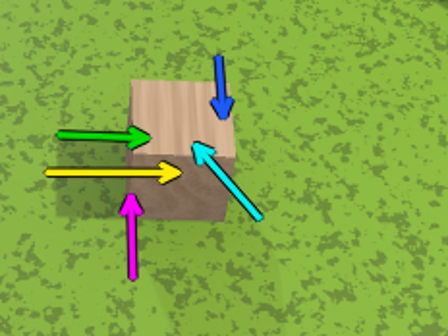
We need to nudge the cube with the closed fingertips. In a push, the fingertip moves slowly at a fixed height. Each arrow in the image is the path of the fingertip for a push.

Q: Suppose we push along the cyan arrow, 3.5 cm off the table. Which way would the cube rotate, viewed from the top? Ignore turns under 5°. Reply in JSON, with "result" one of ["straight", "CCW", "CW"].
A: {"result": "CCW"}
